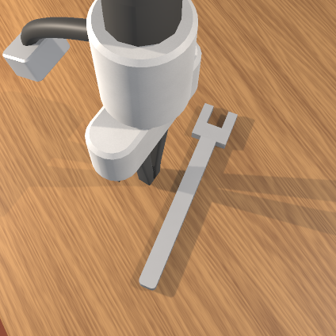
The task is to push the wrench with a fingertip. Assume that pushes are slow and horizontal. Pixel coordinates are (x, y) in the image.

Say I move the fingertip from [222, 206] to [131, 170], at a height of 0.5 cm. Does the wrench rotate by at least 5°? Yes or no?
Yes
